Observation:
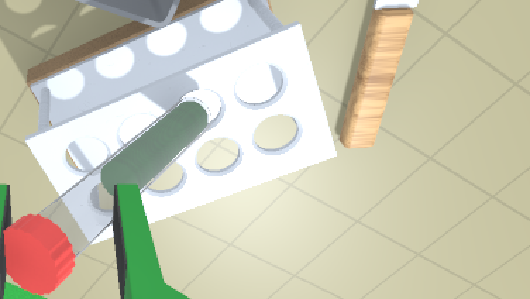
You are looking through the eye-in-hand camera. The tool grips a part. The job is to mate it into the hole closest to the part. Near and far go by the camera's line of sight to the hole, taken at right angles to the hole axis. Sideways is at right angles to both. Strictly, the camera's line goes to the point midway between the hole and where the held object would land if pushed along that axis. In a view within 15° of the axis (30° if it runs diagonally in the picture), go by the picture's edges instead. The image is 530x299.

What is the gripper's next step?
Swing the part's tail end 29° right and 21° farther from the camera, pivoting on its tip. Move the part 3 mm right and 2 mm farther from the camera. Then guide it straight in.
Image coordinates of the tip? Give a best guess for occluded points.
(193, 115)
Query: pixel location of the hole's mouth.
(199, 111)
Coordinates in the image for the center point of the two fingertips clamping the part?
(62, 203)
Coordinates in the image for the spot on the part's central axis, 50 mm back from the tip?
(133, 168)
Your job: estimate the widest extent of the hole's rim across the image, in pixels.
47 px
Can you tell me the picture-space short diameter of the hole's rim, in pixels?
38 px
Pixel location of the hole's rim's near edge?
(192, 93)
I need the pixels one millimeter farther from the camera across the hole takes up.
2.1
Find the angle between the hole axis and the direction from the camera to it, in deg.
33°
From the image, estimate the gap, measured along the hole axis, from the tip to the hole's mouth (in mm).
5 mm
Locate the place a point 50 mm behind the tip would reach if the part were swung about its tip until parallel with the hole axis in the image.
(223, 193)
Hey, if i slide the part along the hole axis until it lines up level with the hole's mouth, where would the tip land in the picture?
(191, 109)
